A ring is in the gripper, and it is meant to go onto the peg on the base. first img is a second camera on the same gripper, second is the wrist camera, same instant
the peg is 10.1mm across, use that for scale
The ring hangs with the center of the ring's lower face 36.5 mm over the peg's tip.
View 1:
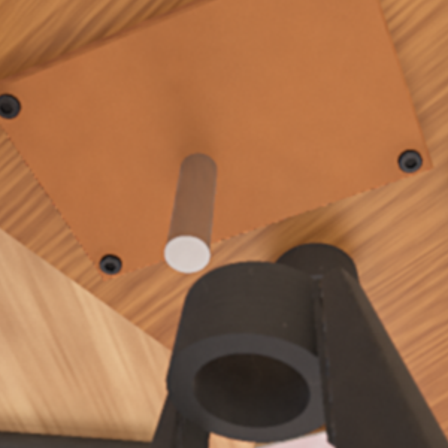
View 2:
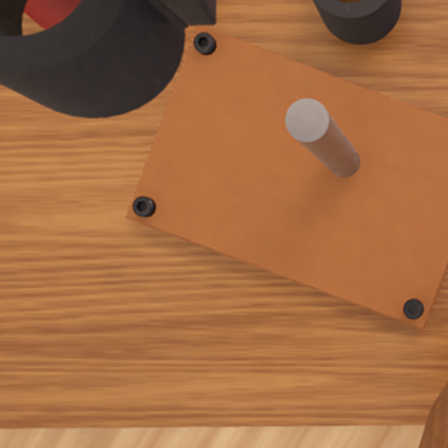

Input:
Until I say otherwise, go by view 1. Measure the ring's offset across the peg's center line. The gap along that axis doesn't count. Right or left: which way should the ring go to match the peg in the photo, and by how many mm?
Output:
Left, 15.1 mm
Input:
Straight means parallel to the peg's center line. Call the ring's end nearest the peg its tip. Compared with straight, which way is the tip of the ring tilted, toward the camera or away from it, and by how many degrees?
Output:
Toward the camera, 6°
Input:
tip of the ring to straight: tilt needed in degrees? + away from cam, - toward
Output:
+6°
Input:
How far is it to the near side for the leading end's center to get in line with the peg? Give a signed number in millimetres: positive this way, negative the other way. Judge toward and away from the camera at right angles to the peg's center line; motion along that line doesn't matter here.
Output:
-15.1
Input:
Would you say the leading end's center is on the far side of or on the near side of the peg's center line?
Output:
Near side
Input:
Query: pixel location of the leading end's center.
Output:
(260, 317)
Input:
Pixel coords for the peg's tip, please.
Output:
(187, 254)
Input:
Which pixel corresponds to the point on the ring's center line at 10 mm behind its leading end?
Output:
(254, 363)
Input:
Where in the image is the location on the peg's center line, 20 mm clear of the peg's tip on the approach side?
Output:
(178, 314)
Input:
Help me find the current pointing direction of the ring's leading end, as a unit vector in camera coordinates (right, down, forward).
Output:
[0.08, -0.61, 0.79]
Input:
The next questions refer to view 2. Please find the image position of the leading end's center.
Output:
(90, 29)
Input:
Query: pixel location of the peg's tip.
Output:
(307, 120)
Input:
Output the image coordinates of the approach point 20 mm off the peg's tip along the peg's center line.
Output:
(274, 83)
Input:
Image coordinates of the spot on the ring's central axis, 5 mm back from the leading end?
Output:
(67, 10)
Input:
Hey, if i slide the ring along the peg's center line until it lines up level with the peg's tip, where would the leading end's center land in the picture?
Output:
(214, 115)
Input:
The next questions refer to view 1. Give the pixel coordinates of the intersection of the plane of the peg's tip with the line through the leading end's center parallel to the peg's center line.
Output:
(260, 203)
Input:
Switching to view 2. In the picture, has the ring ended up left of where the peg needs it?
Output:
Yes
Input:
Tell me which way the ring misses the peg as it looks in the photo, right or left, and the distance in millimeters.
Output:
Left, 21.3 millimeters
